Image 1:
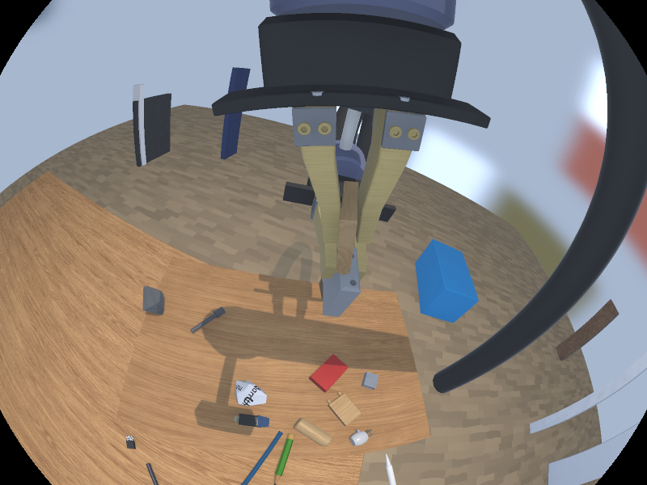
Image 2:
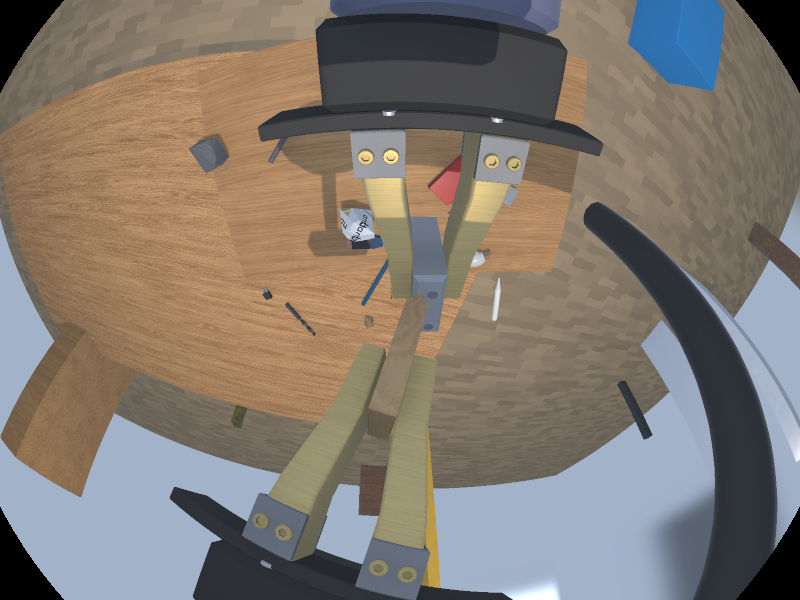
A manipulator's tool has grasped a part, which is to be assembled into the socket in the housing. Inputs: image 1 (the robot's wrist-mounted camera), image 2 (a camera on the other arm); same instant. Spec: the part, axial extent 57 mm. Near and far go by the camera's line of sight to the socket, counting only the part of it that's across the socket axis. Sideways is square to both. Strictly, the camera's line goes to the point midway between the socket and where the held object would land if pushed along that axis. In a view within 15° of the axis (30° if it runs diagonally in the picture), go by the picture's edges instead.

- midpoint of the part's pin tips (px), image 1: (344, 259)
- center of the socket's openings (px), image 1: (352, 268)
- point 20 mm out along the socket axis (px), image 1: (362, 253)
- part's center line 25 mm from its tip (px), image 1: (346, 236)
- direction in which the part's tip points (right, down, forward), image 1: [0.01, 0.65, 0.76]
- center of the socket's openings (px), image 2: (430, 312)
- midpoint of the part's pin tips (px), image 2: (415, 313)
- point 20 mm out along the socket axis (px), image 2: (433, 345)
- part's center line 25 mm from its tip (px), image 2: (401, 356)
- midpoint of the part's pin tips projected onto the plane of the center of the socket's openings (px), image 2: (414, 306)
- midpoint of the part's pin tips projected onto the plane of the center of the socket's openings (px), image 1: (342, 262)
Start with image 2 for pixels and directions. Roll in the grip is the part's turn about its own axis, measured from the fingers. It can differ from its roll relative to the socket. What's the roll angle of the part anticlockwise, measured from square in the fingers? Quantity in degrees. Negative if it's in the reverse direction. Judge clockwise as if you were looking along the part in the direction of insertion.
-6.9
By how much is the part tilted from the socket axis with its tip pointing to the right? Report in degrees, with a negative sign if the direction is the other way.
+14.8
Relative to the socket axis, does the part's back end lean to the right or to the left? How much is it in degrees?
14.8° left
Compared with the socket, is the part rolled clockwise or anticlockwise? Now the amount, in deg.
6.9° clockwise
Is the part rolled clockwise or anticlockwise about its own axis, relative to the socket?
clockwise
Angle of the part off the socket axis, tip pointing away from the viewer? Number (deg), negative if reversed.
+2.1
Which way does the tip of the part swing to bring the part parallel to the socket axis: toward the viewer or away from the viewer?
toward
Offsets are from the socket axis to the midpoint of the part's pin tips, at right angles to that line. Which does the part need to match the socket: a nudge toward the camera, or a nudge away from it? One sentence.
It needs a nudge away from the camera.
